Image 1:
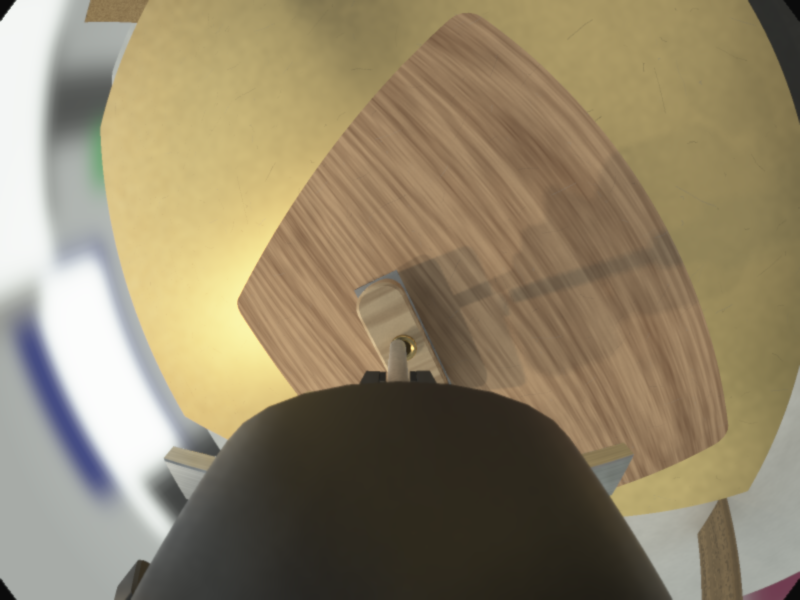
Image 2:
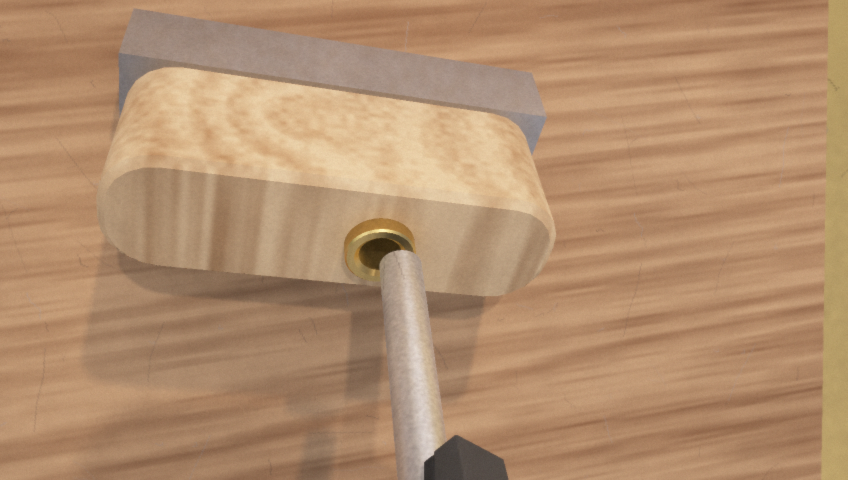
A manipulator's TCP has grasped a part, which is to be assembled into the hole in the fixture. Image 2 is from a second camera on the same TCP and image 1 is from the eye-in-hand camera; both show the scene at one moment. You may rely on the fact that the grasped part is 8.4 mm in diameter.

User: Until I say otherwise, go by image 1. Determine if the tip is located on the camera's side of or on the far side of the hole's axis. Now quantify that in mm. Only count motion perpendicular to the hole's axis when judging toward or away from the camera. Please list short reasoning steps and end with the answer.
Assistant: Image 1: tip at [397, 347], hole at [403, 349]
Image 2: tip at [400, 265], hole at [380, 257]
Let g be the gap along the axis, d the offset away from image 1's camera, and s the offset to the right in image 1
s ≈ -3.0 mm
In image 1 it looks -1.3 mm out along the axis: 0.3 g + 0.95 d + 0.03 s = -1.3
In image 2 it looks 2.0 mm out along the axis: 0.68 g - 0.45 d + 0.57 s = 2.0
Solving: g = 3.8 mm, d = -2.5 mm
Answer: Camera's side, 2.5 mm
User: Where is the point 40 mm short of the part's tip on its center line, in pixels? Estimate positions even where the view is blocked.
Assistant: [397, 375]
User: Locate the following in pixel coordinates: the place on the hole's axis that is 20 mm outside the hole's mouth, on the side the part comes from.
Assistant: [404, 361]
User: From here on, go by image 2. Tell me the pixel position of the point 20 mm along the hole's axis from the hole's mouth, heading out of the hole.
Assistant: [387, 331]
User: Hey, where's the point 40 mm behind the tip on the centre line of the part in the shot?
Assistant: [419, 436]
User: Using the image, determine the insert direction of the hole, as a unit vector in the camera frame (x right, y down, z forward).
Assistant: [-0.10, -0.67, 0.74]
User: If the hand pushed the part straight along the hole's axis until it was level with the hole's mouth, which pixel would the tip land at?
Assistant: [398, 252]
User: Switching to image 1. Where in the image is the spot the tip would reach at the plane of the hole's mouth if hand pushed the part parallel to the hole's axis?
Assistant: [397, 345]
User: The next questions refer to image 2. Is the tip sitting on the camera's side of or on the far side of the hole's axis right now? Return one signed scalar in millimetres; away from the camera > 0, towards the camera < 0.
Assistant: -0.8
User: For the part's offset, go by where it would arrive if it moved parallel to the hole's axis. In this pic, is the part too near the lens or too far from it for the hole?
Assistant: Too near
